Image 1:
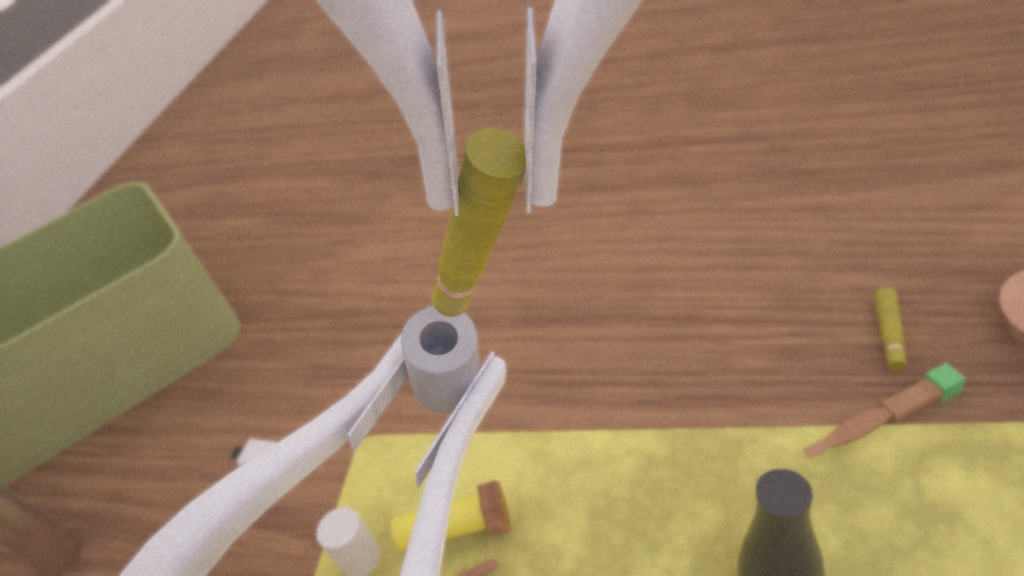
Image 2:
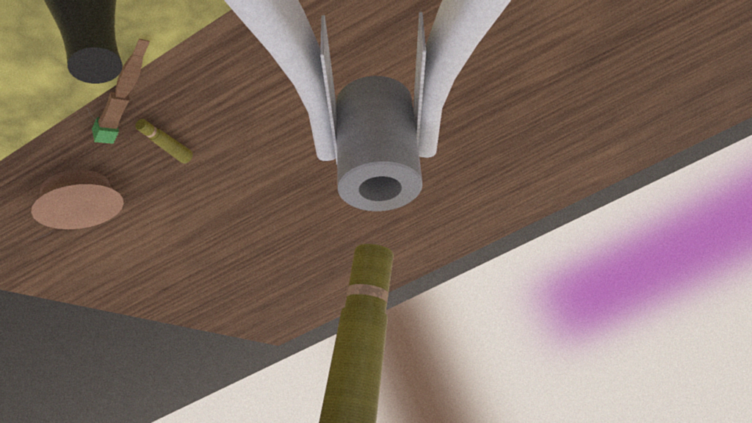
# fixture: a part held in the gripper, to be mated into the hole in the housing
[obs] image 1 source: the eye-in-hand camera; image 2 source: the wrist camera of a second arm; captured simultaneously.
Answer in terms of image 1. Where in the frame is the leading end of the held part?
[449, 302]
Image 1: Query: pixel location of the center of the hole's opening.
[438, 337]
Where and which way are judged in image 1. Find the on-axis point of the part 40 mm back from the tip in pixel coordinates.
[487, 185]
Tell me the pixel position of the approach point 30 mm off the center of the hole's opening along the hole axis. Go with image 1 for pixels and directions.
[425, 266]
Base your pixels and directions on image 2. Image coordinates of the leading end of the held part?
[374, 251]
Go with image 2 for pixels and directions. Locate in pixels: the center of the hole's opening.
[380, 189]
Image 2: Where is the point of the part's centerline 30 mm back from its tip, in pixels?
[349, 408]
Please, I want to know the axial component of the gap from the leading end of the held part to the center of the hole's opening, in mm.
12.6 mm
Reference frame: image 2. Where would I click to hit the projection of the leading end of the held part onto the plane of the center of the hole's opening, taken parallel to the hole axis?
[371, 198]
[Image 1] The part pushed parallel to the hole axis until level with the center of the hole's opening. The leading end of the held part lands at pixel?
[453, 329]
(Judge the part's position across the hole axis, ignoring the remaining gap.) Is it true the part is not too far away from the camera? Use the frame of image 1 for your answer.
No
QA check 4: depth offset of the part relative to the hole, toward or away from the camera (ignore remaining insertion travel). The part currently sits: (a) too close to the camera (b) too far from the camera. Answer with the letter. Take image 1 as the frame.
b
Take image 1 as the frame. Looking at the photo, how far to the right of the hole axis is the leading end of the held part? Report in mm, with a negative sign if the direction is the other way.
3.7
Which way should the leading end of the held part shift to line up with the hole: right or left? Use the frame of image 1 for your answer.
Left
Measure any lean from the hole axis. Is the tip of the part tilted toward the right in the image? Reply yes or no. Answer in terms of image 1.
no
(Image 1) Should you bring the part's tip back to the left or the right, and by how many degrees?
The right, 14°
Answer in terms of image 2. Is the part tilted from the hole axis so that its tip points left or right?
Right
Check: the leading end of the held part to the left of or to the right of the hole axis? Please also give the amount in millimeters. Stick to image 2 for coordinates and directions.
Left, 2.1 mm
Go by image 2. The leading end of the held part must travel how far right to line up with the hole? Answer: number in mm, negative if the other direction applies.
2.1
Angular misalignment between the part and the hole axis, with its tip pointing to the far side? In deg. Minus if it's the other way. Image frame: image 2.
-7
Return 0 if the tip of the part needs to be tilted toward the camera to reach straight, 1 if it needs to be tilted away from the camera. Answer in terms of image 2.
1
